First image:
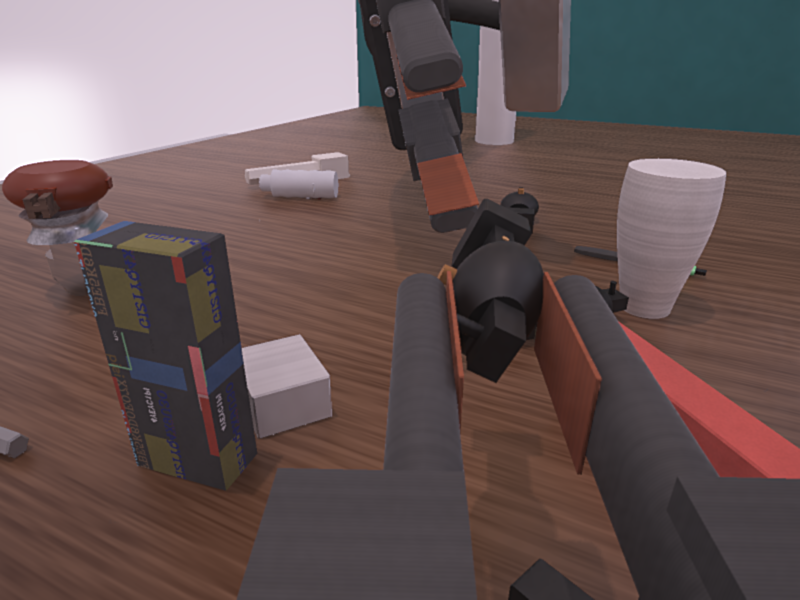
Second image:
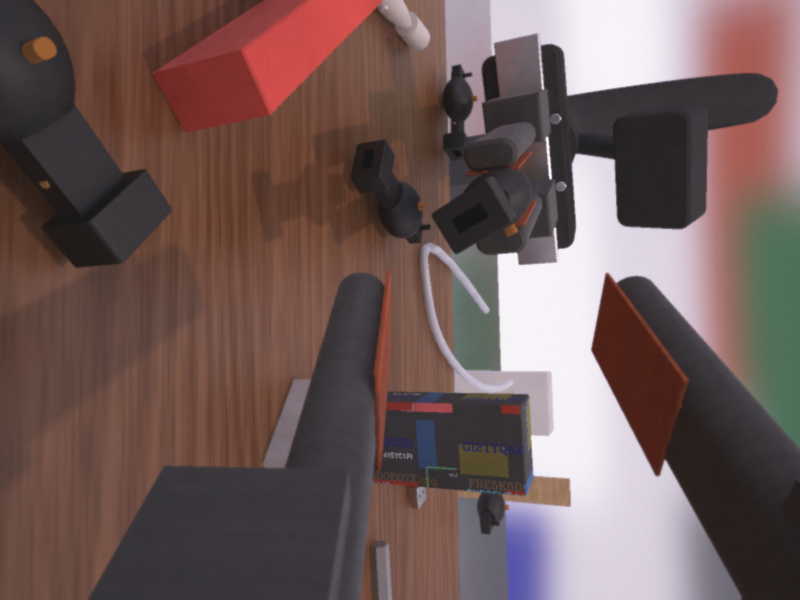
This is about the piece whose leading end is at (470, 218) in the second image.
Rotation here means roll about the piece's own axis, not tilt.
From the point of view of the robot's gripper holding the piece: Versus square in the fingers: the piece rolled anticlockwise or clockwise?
clockwise
